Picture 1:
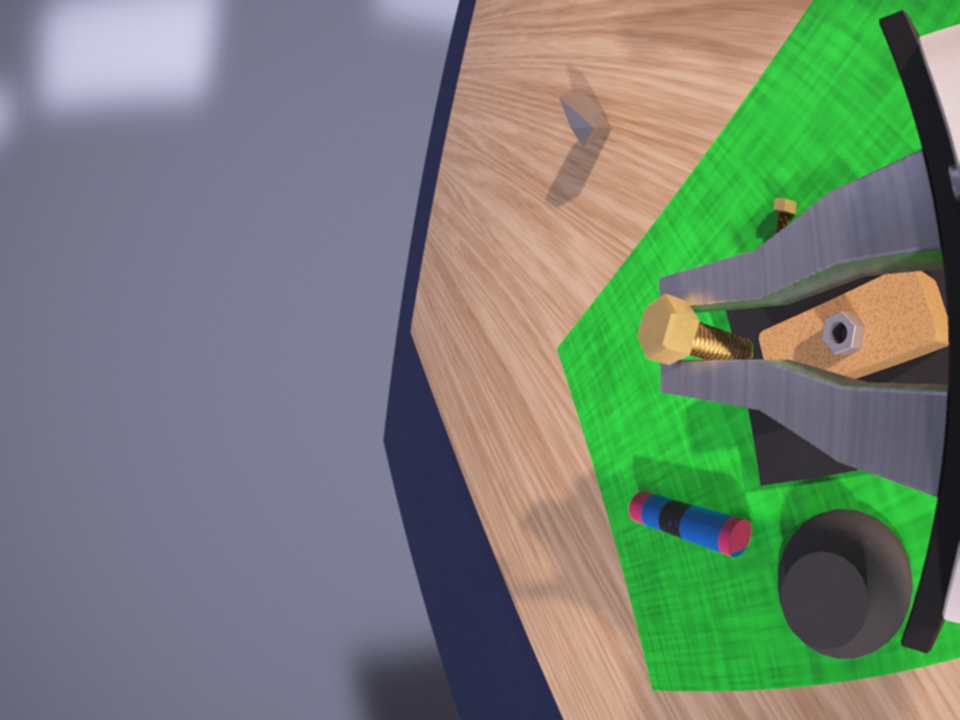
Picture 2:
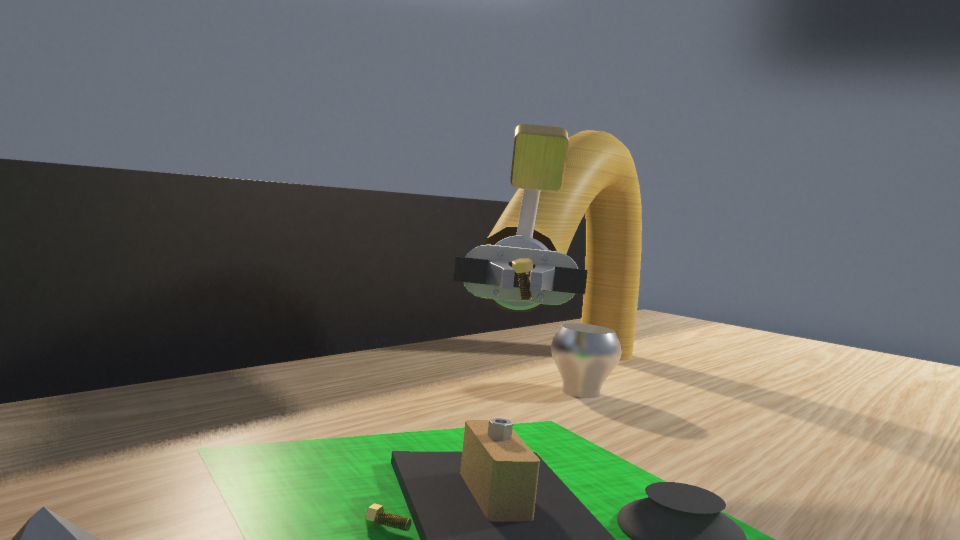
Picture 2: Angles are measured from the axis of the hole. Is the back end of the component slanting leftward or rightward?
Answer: It slants leftward.
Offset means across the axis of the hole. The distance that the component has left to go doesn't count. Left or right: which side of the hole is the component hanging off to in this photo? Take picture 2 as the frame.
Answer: right
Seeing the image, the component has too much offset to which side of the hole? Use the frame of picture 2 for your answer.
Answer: The right
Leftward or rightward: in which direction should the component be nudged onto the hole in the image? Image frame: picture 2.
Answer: Leftward
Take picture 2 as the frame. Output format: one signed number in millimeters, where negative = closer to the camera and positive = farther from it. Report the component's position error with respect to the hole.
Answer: 12
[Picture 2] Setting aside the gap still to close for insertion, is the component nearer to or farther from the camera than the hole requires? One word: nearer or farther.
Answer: farther
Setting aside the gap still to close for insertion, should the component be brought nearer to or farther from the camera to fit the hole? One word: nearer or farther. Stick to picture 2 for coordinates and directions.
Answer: nearer
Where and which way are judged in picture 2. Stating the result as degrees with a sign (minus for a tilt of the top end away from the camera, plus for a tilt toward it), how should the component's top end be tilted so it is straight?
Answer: -10°
